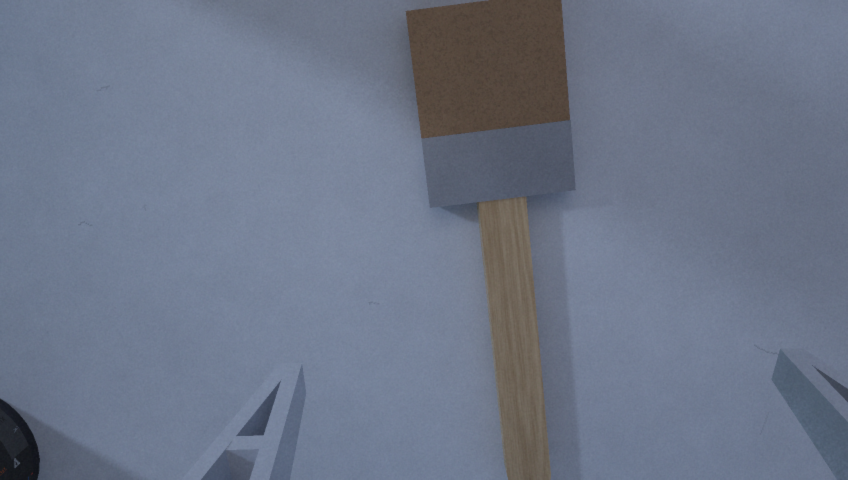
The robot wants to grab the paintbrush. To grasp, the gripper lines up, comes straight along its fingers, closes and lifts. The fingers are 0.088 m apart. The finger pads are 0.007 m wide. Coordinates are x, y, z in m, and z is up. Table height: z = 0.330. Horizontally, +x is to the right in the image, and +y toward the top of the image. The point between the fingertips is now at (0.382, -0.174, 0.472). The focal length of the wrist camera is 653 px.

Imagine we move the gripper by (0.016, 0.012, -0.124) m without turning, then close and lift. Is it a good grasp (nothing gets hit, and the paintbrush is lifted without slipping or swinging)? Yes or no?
No
